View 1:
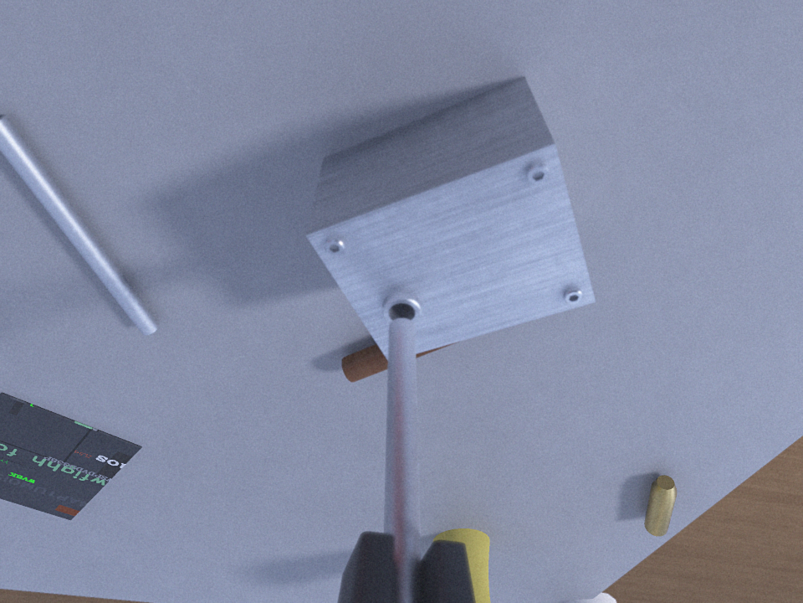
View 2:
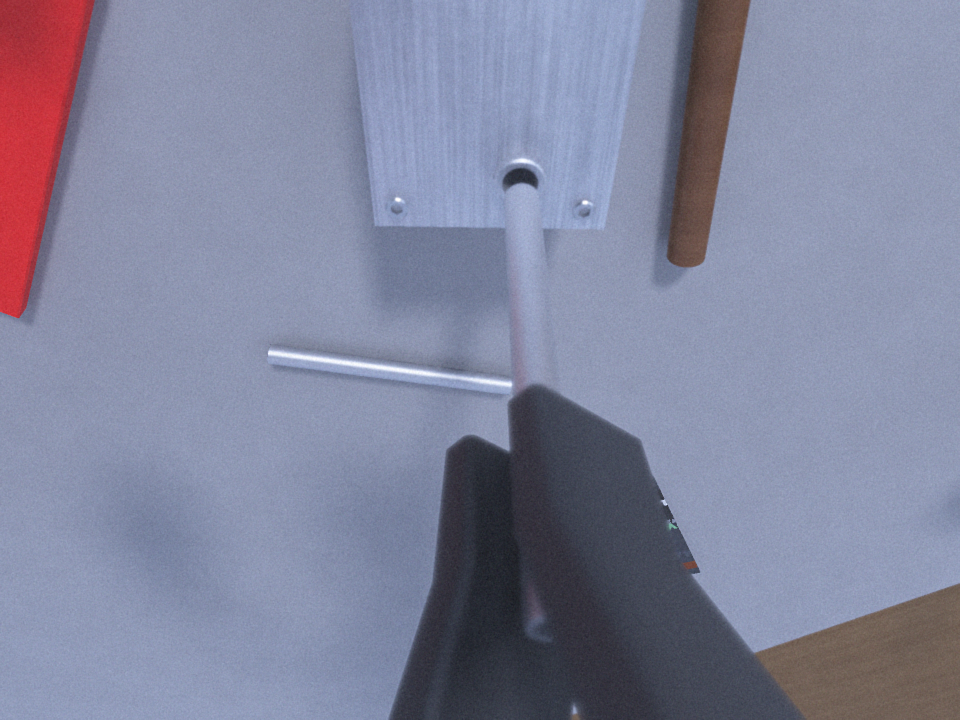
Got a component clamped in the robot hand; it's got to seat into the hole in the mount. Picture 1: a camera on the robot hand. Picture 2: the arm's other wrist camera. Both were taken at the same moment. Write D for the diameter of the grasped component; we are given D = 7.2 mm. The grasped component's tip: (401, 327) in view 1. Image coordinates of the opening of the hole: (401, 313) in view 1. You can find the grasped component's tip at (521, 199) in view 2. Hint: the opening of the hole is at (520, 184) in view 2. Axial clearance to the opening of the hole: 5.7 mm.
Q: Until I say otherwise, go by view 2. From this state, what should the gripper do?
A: It's lined up and straight, so slide it straight in.
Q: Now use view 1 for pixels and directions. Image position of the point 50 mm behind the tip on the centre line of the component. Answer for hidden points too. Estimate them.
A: (401, 497)
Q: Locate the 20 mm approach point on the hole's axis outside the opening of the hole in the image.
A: (401, 366)
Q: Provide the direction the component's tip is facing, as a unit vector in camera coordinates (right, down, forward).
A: [0.00, -0.67, 0.74]
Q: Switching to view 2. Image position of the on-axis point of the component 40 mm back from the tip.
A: (532, 333)
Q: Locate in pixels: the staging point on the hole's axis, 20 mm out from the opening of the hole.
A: (524, 240)
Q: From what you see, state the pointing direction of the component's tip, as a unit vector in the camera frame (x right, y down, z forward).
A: [0.00, -0.72, 0.69]
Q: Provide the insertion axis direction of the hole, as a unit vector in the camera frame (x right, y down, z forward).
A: [0.00, -0.72, 0.69]
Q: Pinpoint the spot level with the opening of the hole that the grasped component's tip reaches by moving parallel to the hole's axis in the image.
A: (520, 184)
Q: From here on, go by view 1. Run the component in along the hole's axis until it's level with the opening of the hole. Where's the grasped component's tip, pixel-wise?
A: (401, 313)
